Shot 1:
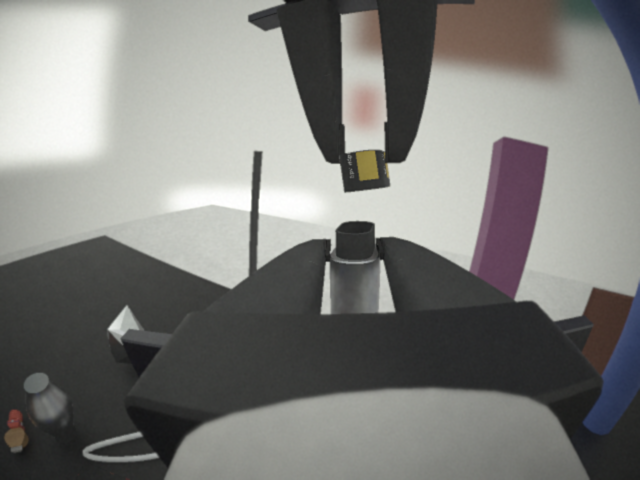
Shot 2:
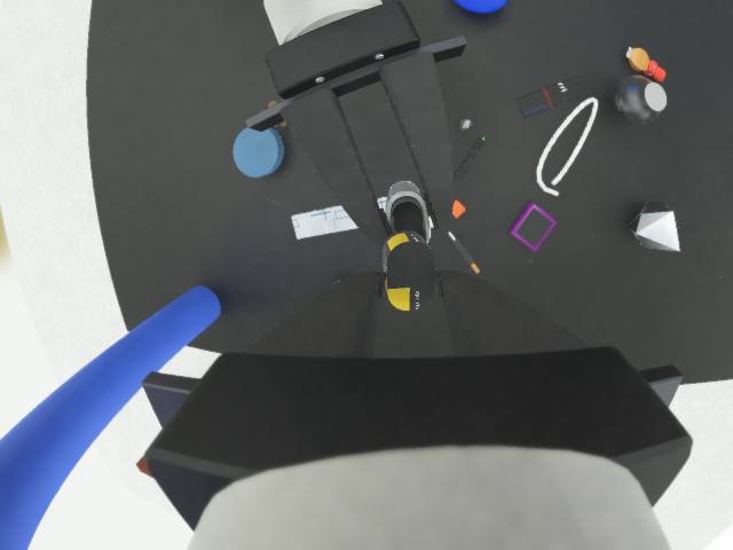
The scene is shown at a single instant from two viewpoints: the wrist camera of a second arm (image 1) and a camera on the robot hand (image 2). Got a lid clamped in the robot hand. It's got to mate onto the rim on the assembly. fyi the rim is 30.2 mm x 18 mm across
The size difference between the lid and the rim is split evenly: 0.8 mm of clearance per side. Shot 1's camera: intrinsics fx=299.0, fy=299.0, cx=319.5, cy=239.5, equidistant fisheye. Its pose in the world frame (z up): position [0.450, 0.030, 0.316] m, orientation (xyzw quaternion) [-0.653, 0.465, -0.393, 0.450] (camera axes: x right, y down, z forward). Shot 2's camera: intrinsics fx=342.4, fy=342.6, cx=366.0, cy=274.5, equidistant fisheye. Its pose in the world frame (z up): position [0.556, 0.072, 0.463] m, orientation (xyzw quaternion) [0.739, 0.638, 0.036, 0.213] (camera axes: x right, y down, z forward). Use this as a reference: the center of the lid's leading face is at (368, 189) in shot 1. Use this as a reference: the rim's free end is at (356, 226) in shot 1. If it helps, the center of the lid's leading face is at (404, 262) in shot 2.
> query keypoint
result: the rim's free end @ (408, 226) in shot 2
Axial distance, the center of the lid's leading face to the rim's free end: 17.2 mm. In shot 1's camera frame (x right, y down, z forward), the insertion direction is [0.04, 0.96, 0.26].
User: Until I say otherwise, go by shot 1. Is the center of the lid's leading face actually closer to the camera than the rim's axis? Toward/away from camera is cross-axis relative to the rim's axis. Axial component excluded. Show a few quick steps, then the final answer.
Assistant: Leading end at (368, 189), rim at (356, 226)
Gap along the axis ≈ 17.2 mm
Pushed straight on, it lands at (368, 221)
Its miss has a component of 5.8 px farther from the camera
Scale that way ≈ 0.41 px/mm
Offset = 5.8 / 0.41 = 14.1 mm
So: no
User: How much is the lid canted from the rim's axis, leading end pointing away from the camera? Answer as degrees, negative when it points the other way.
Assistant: -5
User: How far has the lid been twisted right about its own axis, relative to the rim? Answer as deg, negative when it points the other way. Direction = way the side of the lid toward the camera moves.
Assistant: -8
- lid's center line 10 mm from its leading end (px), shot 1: (365, 171)
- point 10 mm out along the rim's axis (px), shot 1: (355, 207)
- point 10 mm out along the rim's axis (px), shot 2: (409, 229)
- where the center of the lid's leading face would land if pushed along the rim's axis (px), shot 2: (404, 253)
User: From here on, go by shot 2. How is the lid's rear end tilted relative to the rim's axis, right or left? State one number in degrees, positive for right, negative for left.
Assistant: 8
